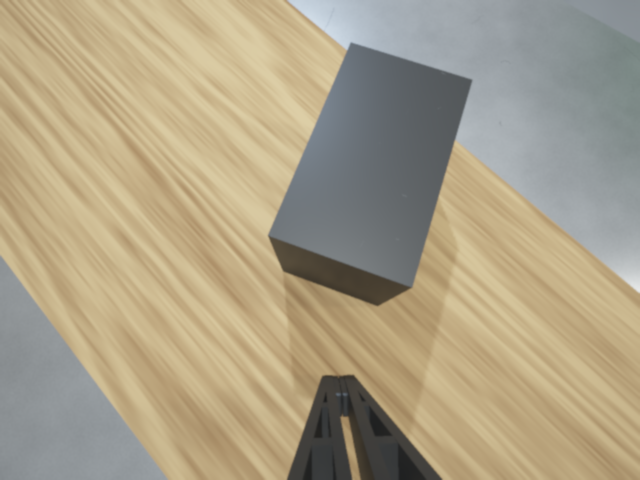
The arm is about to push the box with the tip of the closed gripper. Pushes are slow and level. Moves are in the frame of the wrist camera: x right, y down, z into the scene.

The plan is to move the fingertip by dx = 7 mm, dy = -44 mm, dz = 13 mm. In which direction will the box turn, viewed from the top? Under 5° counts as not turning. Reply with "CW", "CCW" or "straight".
straight
